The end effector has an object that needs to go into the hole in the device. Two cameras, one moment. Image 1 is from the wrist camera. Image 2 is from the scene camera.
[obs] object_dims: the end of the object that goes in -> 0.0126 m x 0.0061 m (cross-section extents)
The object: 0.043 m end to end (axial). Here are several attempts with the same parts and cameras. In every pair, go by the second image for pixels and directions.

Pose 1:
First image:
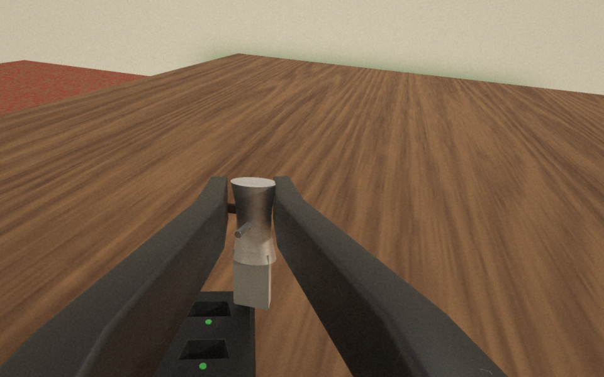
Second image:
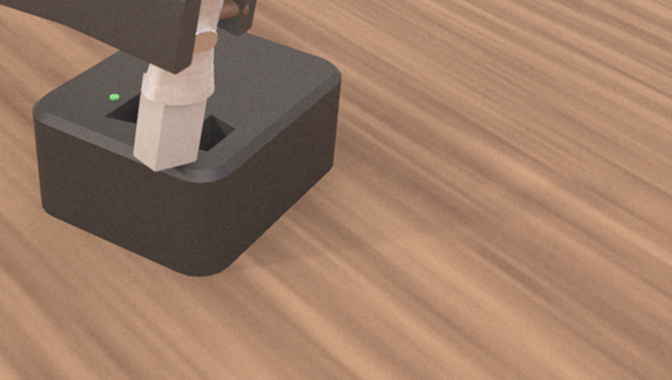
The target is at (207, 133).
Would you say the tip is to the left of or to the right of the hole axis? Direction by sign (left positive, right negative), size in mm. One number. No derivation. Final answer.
8.1
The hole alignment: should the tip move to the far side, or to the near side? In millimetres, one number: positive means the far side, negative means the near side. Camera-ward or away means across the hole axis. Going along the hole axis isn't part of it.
12.4
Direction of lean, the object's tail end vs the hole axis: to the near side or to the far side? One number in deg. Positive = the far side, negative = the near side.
-3
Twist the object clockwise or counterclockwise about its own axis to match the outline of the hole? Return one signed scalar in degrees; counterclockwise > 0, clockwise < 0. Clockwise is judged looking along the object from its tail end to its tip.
23

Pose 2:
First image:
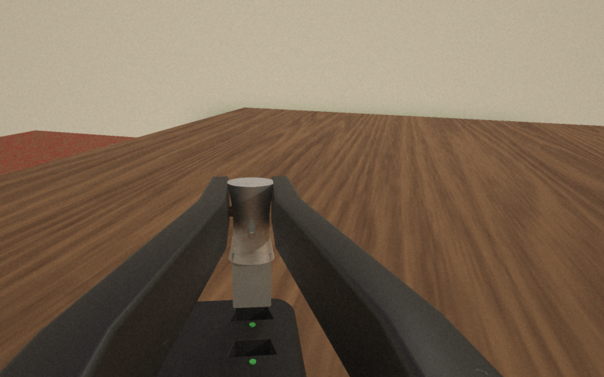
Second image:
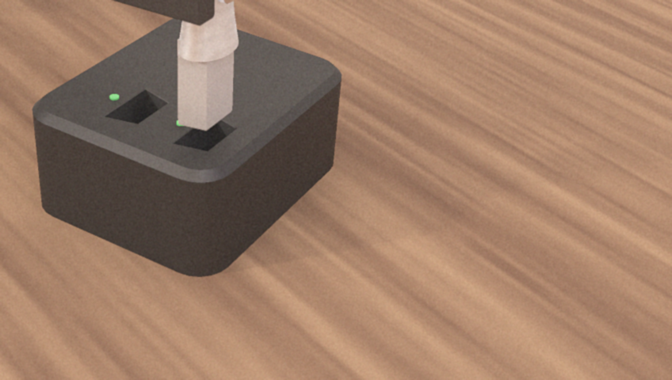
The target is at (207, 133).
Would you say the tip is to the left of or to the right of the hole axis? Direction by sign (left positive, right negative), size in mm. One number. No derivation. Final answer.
0.0
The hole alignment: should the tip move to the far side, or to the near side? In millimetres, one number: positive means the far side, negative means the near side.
0.0
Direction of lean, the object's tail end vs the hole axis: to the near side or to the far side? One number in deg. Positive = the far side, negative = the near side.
0
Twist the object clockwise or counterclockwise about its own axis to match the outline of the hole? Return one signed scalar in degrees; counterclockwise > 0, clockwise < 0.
0

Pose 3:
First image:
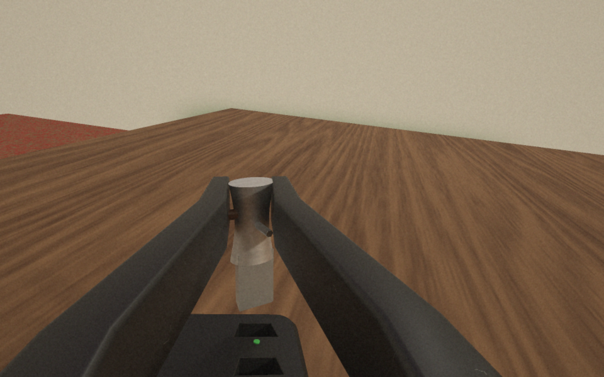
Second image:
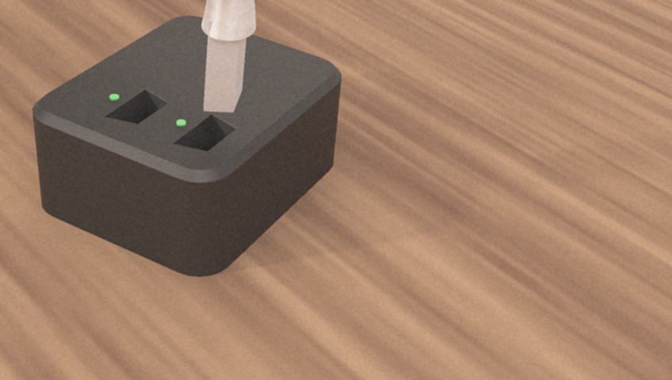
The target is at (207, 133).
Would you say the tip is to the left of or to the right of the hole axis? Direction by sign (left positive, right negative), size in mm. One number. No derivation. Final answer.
-3.3
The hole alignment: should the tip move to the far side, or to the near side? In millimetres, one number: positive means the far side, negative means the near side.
0.4
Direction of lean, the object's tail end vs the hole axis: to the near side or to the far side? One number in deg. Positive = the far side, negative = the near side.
4
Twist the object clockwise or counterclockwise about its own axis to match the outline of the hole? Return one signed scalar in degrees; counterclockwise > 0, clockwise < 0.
-23

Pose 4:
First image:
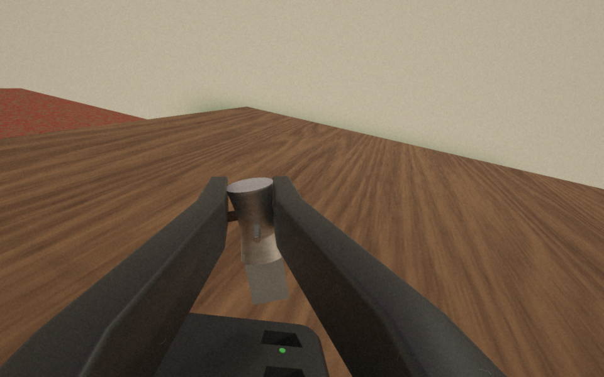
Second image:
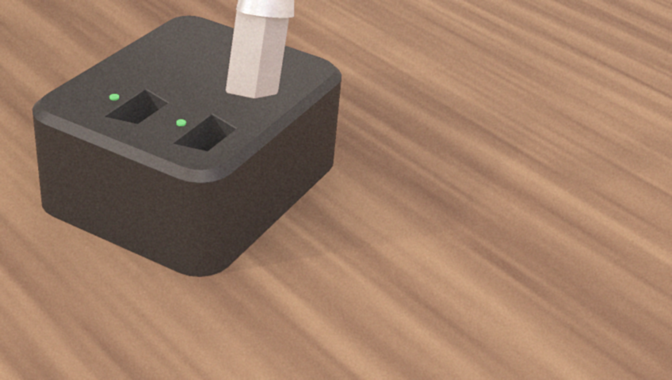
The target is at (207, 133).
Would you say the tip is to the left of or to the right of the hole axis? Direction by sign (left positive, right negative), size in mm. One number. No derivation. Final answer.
-9.6
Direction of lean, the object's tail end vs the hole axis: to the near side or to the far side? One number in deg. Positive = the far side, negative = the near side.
19
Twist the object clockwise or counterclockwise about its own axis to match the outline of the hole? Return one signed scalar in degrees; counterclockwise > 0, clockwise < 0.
0

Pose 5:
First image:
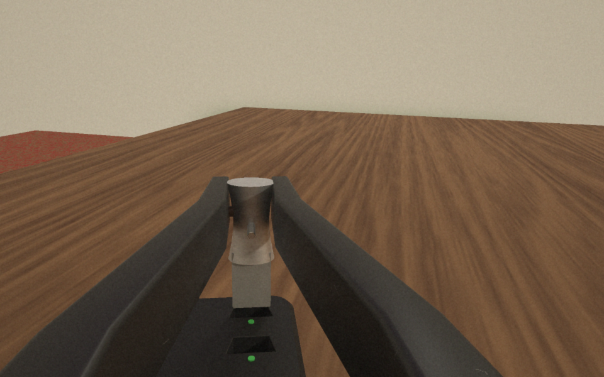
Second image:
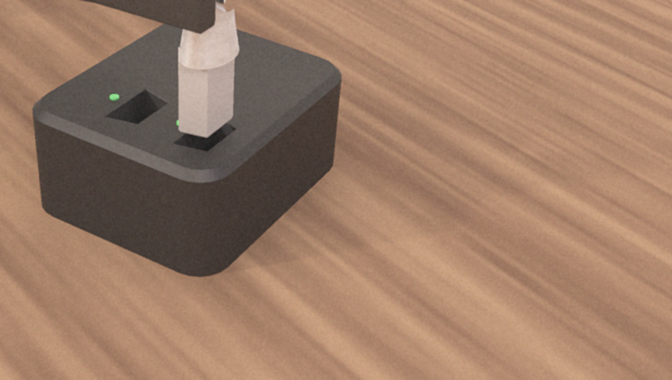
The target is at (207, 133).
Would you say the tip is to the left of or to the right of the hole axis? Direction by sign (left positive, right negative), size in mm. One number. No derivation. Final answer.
-0.1
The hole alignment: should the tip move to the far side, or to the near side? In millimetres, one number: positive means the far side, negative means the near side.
0.4
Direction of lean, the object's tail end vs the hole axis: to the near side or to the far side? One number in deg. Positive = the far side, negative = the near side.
0
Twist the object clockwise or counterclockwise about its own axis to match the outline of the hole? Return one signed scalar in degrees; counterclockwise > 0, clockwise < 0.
0
